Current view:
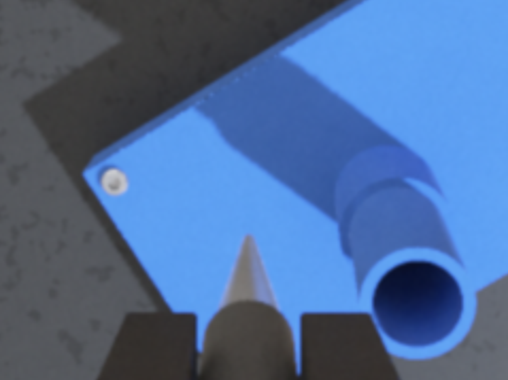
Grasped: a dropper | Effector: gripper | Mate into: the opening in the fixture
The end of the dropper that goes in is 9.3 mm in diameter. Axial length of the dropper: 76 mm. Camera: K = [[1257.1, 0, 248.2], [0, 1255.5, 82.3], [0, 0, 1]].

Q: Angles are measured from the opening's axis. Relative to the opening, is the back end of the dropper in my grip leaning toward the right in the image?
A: Yes
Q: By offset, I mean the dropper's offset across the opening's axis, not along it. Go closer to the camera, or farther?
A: Farther.
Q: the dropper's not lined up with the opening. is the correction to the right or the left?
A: to the right
